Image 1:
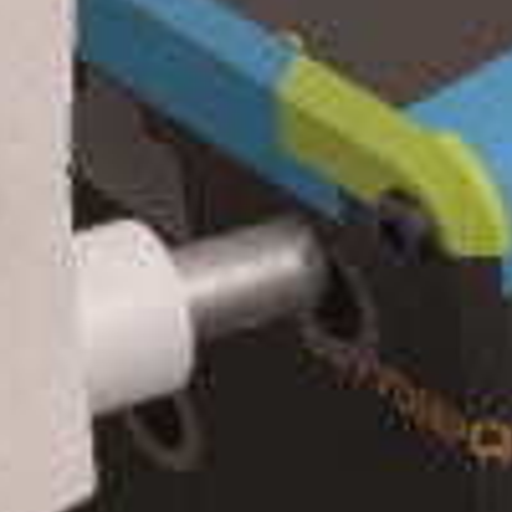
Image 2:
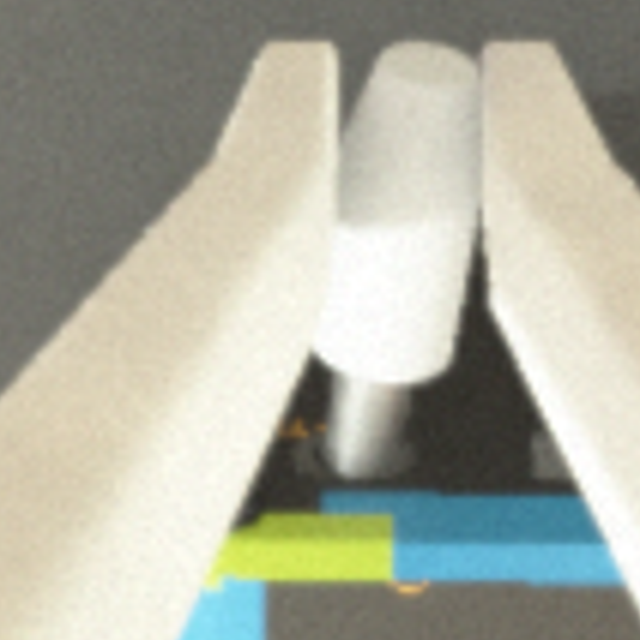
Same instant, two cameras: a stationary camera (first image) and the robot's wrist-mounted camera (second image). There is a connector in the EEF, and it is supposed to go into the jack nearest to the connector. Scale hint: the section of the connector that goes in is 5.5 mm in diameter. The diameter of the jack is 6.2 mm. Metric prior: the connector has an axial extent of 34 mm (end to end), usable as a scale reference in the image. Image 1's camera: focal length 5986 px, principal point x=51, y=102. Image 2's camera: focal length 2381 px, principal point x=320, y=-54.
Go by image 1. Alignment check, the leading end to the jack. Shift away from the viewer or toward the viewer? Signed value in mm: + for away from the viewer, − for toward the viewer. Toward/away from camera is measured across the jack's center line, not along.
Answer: 2

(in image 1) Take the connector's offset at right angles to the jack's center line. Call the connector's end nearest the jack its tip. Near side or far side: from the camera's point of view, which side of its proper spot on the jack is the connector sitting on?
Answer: Near side

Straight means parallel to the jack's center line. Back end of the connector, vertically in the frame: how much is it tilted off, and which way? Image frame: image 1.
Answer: 12°, up

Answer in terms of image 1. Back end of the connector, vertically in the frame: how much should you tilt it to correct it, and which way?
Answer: 12°, down

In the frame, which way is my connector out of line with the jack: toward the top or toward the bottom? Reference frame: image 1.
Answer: top
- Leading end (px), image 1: x=312, y=258
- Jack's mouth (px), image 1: x=328, y=294
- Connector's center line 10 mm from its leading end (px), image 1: x=163, y=301
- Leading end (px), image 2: x=358, y=465
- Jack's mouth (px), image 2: x=353, y=454
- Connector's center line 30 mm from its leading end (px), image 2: x=421, y=111
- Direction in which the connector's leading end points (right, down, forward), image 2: [-0.14, 0.91, 0.40]
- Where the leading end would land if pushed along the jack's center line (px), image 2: x=358, y=471
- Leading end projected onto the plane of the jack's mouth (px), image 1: x=319, y=254

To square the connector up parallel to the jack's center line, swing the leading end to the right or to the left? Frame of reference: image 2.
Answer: Right

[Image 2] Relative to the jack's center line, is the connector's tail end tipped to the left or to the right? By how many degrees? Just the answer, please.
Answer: Right, 8°
